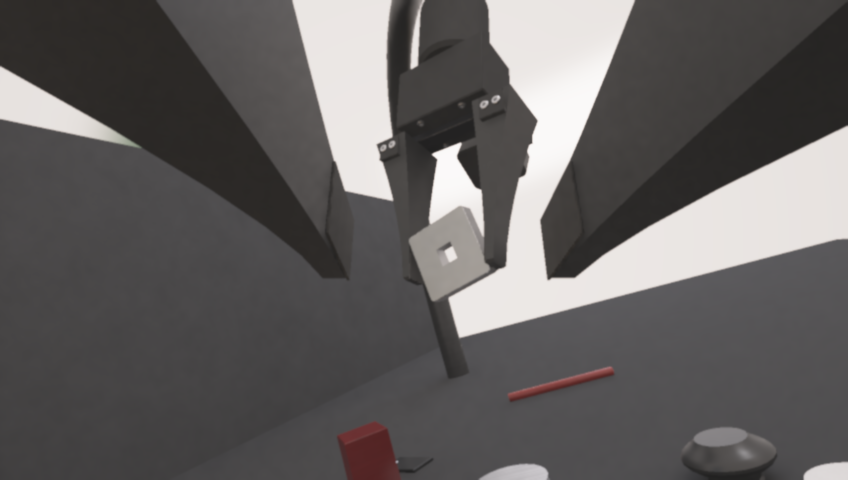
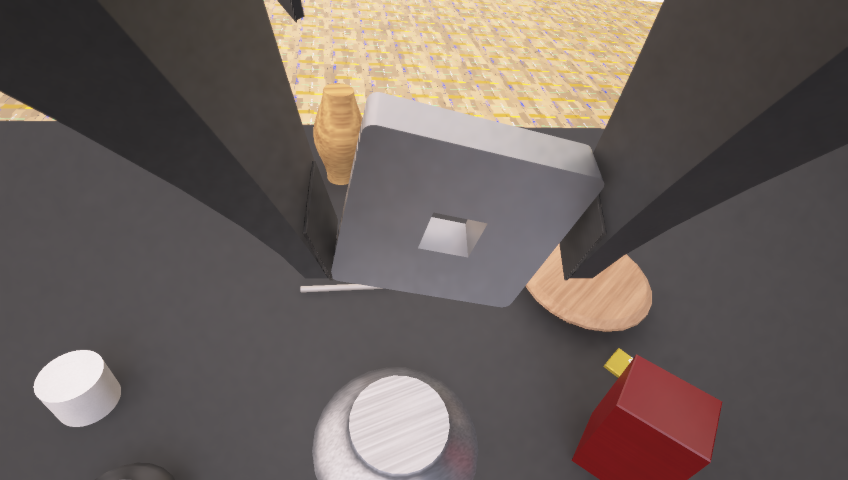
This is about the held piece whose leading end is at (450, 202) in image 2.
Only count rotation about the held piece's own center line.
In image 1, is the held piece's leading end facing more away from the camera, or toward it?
Toward
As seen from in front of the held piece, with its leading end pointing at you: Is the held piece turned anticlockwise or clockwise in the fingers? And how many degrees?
Anticlockwise, 16.2 degrees
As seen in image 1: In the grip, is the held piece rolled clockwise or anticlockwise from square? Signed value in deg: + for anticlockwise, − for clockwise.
16.2
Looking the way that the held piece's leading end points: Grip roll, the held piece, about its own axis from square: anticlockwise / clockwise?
Clockwise
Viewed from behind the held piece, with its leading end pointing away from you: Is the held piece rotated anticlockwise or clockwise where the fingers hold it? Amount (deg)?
Clockwise, 16.2 degrees
